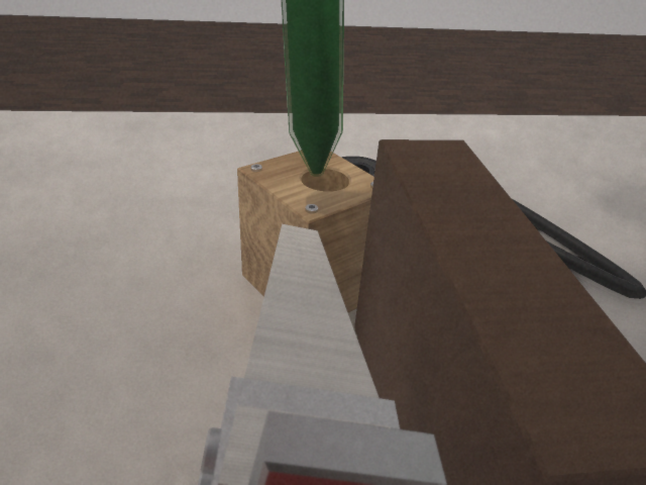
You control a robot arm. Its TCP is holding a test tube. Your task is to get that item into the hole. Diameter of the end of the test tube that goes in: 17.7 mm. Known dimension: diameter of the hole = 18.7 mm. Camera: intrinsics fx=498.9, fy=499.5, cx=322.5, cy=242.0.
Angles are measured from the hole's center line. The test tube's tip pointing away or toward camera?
away
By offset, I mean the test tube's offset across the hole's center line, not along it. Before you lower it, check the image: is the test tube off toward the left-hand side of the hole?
Yes
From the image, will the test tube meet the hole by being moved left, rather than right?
No
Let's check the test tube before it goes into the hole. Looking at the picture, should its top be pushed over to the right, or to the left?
Right
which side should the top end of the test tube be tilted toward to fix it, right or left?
right
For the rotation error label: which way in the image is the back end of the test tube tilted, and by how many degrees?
Left, 4°
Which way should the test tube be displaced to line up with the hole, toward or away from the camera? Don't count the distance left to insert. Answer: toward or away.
away
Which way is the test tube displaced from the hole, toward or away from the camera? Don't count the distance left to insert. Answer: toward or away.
toward
